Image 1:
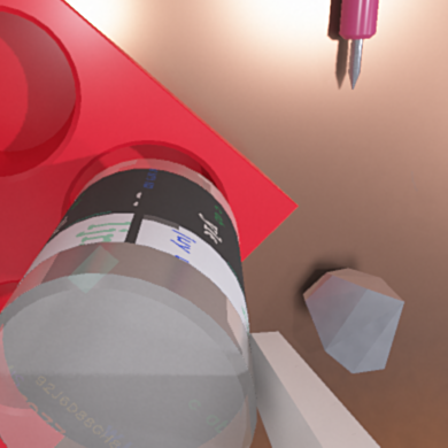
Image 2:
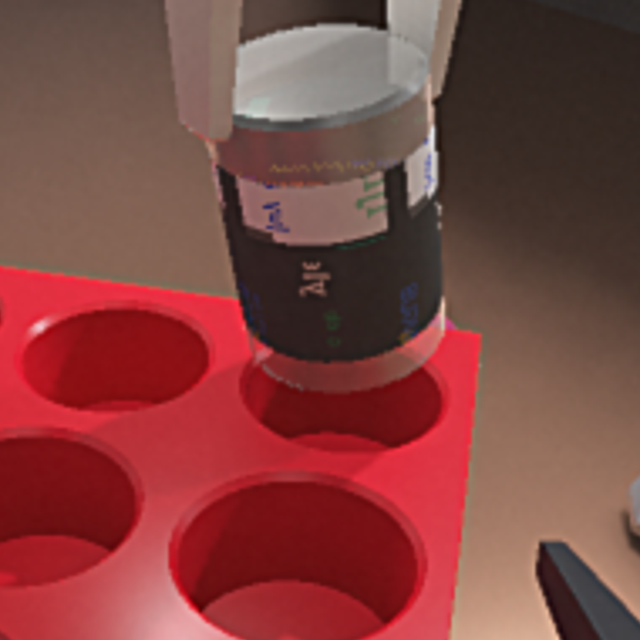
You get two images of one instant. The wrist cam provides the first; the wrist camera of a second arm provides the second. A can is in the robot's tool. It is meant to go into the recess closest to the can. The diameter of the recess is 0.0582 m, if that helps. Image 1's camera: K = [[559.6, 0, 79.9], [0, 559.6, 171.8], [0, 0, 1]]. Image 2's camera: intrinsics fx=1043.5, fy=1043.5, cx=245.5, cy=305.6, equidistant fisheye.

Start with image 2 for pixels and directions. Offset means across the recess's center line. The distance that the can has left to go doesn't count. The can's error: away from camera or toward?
Away from the camera.
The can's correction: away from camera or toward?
Toward the camera.
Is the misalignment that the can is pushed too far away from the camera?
Yes
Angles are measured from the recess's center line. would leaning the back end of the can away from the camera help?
yes
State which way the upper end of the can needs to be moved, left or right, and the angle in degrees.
Right, 9 degrees
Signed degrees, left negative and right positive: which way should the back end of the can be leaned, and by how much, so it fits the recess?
+9°
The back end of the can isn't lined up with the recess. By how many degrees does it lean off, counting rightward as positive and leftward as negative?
-9°
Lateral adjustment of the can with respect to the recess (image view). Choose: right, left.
Right
